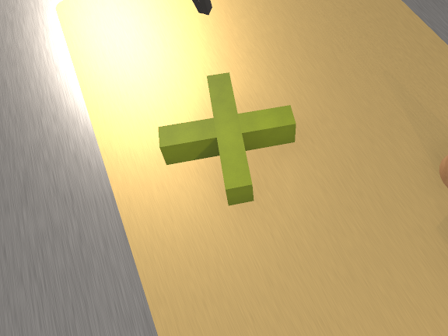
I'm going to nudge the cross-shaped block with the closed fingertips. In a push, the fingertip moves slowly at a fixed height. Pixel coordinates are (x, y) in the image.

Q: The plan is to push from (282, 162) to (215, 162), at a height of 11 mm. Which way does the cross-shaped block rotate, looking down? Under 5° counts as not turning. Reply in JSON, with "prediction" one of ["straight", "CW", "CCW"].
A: {"prediction": "CW"}
